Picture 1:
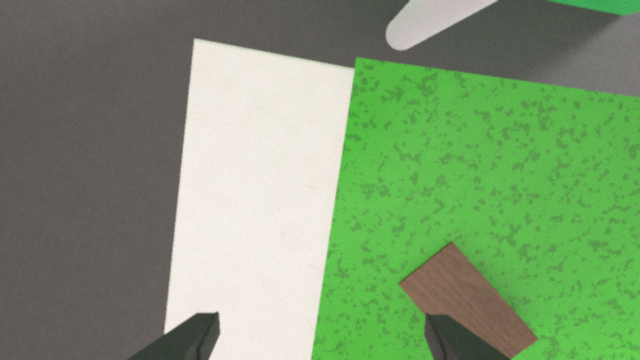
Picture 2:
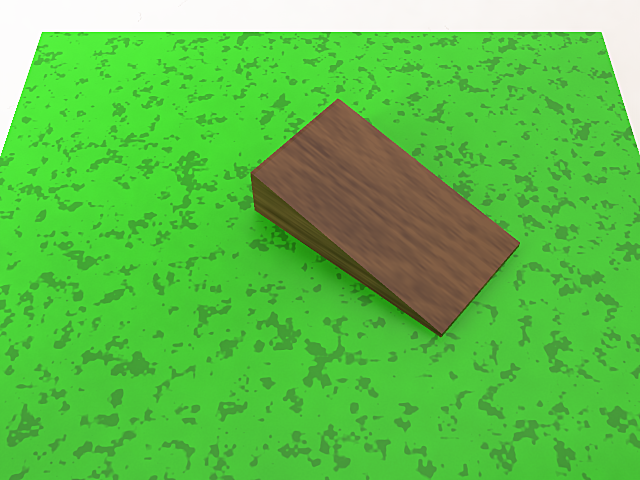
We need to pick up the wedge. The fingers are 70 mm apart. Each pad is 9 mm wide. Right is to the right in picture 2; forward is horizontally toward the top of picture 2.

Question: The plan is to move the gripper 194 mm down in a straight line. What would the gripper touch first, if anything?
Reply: The table
